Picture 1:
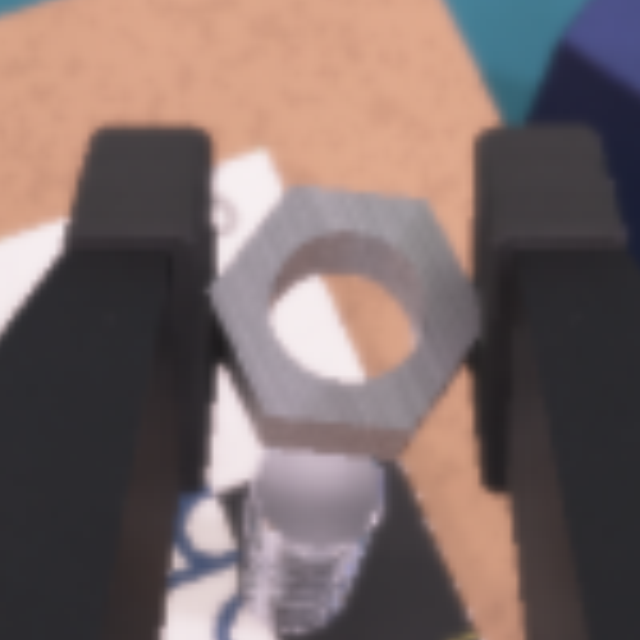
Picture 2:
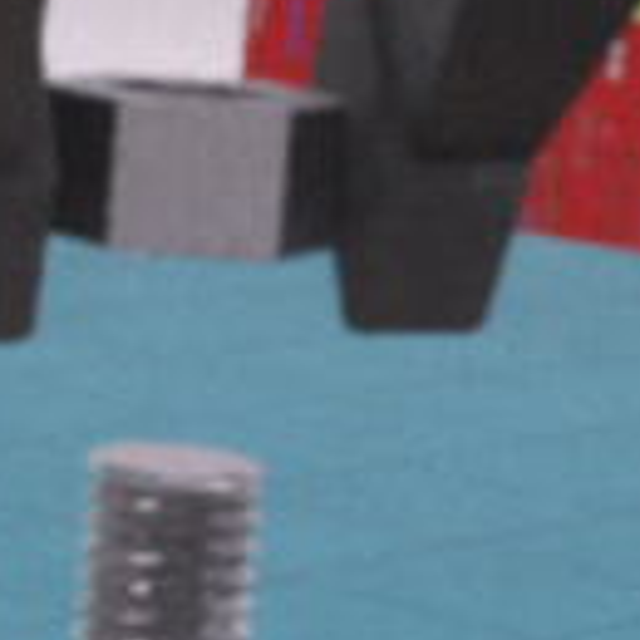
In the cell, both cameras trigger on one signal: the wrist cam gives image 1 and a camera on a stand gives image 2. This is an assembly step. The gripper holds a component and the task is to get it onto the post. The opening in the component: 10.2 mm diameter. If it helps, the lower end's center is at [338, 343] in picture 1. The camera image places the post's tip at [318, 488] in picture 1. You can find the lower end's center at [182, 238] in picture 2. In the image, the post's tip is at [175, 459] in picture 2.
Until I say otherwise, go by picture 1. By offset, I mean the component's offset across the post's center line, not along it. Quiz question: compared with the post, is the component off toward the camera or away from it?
Away from it

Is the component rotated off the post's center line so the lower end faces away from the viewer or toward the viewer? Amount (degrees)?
0°

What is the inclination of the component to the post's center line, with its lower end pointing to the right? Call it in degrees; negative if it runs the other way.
0

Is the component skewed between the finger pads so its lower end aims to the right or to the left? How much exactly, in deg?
left, 4°

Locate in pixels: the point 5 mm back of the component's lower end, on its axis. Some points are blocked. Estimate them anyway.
[344, 321]

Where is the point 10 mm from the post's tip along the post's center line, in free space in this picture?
[328, 455]

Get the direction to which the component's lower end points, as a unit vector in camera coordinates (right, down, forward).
[-0.08, 0.47, 0.88]

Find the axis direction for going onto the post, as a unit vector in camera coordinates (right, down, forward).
[-0.08, 0.47, 0.88]

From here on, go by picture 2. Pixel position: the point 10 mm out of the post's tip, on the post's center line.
[189, 281]

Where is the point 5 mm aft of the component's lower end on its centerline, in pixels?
[189, 151]

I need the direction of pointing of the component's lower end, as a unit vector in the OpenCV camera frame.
[-0.07, 0.99, 0.15]

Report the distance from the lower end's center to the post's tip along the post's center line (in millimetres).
11 mm

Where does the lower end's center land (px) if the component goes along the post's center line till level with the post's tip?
[167, 433]

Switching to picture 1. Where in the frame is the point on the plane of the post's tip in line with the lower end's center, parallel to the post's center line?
[327, 389]
